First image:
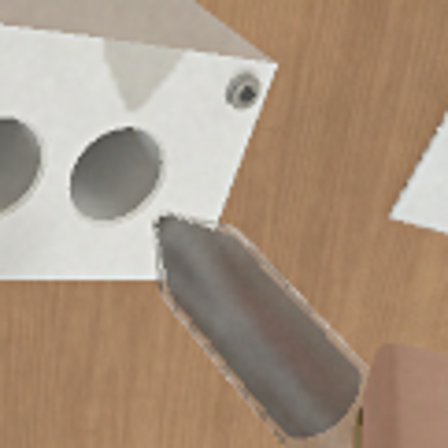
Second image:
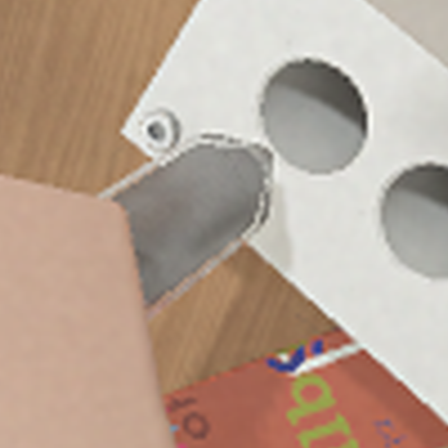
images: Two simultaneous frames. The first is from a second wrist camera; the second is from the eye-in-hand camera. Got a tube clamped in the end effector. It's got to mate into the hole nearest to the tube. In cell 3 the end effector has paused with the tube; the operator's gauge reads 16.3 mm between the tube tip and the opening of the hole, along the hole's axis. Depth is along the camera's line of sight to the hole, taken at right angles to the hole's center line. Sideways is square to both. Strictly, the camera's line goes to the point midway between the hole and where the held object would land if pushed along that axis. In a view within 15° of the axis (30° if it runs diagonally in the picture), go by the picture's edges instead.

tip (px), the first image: (163, 221)
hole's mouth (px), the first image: (118, 177)
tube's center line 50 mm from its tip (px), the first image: (336, 418)
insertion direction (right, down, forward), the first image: [-0.60, -0.56, 0.57]
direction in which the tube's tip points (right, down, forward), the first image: [-0.57, -0.57, 0.60]
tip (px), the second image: (261, 158)
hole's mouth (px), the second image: (311, 118)
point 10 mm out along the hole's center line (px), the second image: (280, 137)
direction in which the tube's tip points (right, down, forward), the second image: [0.58, -0.31, 0.76]
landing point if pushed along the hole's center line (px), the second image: (312, 127)
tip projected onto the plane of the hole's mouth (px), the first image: (115, 171)
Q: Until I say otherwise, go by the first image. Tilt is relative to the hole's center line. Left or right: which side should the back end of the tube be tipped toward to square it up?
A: Right
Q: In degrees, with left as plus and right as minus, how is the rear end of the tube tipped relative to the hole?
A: +2°
